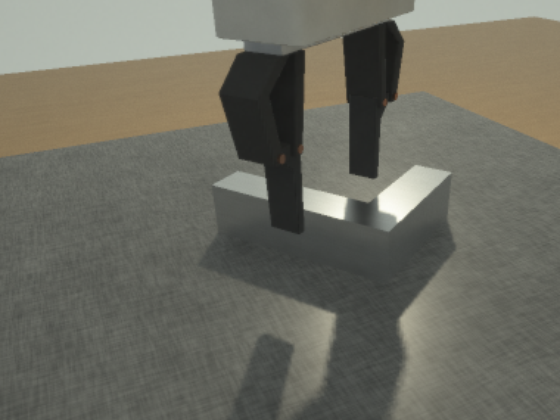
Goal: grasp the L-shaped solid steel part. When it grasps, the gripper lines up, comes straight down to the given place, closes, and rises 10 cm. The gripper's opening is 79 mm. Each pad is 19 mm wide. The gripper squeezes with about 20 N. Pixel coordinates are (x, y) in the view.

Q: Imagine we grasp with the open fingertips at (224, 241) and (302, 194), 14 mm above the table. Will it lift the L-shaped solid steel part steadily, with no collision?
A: No.
